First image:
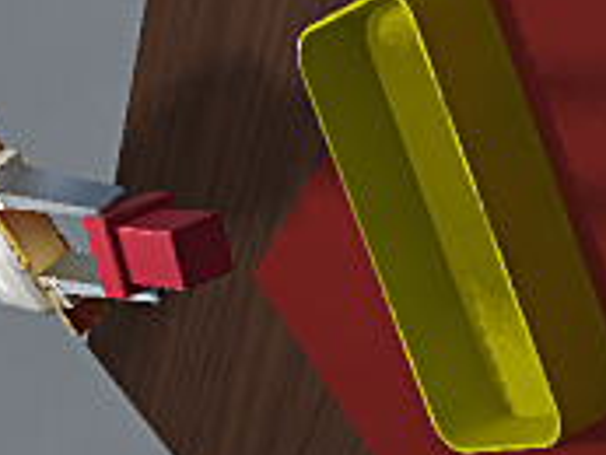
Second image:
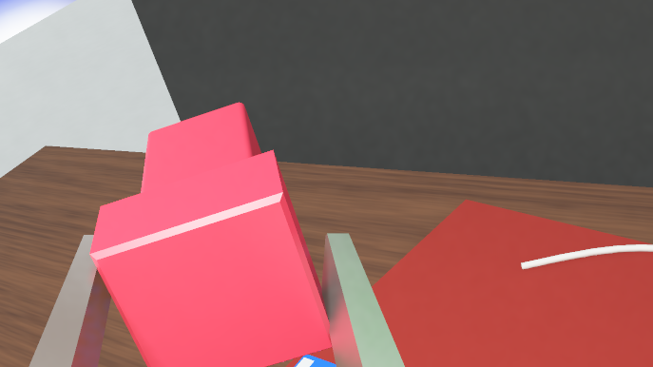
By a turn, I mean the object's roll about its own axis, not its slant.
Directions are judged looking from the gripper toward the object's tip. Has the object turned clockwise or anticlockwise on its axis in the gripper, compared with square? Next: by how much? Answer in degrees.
Anticlockwise, 19.2°
